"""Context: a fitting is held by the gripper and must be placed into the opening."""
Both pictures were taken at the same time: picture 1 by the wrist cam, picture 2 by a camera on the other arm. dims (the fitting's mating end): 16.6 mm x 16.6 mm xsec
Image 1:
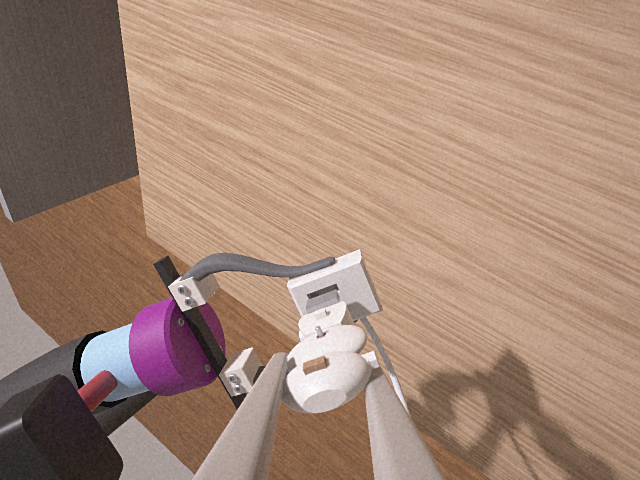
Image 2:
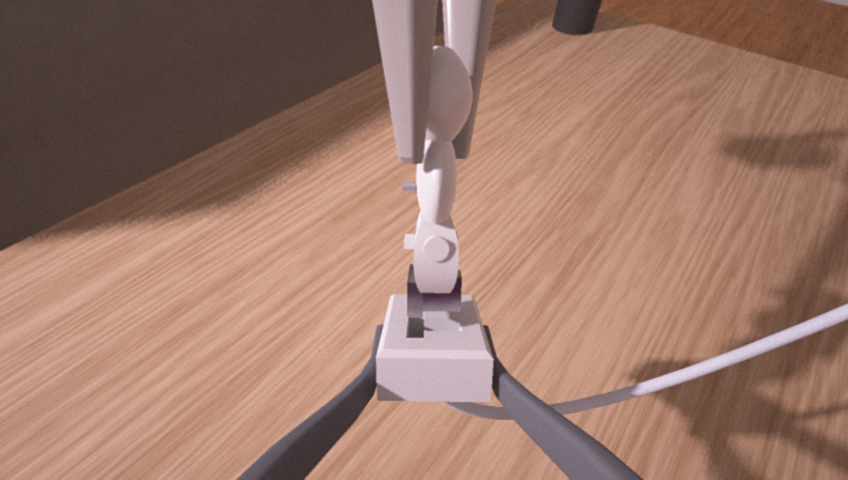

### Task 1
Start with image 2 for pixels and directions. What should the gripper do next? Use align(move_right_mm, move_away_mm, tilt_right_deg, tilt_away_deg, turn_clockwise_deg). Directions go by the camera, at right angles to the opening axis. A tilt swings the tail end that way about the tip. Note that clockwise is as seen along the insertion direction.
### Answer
align(0.1, -0.2, 0, 0, 0)
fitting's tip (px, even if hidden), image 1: (327, 307)
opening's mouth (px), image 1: (327, 302)
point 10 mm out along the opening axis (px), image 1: (327, 310)
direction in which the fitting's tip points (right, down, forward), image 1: [0.03, -0.28, 0.96]
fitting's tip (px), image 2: (434, 306)
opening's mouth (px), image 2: (434, 324)
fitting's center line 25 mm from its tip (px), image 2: (435, 231)
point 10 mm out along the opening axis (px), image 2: (434, 296)
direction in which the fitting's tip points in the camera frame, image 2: [-0.01, 0.96, 0.26]
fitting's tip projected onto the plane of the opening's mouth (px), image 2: (433, 324)
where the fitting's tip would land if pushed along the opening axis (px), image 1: (327, 302)
